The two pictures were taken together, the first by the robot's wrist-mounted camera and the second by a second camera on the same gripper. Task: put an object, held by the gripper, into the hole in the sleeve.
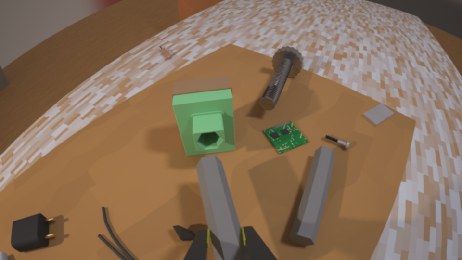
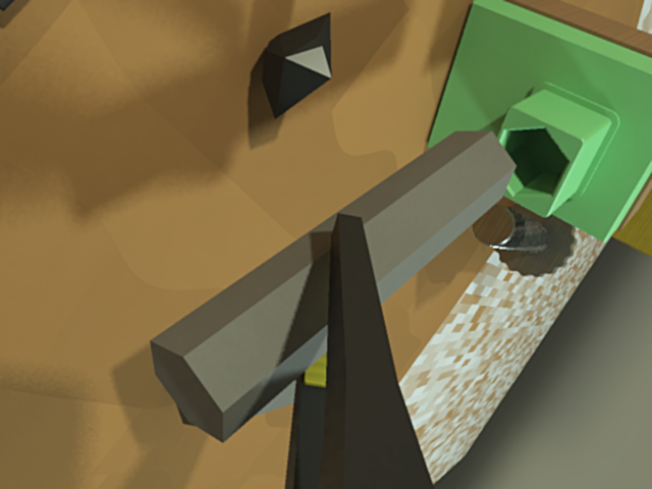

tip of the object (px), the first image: [208, 163]
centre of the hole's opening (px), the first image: [209, 141]
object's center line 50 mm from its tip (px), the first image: [221, 216]
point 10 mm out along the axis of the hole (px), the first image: [210, 149]
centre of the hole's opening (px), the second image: [528, 163]
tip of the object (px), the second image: [478, 164]
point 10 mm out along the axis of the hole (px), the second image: [513, 173]
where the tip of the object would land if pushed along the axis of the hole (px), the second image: [510, 144]
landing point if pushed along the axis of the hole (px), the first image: [207, 146]

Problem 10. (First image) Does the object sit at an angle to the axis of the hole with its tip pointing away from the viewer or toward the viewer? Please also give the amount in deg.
0°

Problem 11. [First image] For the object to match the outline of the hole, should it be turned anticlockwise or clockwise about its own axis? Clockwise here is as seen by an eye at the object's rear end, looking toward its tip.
anticlockwise

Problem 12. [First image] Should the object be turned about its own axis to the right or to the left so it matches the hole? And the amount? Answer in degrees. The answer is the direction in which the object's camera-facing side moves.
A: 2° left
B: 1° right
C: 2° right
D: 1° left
A

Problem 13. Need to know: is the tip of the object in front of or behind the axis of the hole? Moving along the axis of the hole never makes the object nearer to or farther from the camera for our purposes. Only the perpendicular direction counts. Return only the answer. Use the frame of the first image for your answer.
behind

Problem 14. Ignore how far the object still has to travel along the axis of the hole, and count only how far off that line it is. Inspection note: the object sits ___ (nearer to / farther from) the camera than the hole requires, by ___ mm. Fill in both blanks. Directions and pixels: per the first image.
Farther from, 7.3 mm

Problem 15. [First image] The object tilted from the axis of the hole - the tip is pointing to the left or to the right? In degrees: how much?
left, 7°

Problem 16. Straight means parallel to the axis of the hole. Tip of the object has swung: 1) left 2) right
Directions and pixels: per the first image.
1

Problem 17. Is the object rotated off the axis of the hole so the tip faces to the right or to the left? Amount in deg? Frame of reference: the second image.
right, 2°

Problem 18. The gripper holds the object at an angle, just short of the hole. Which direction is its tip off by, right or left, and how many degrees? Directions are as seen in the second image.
Right, 2 degrees
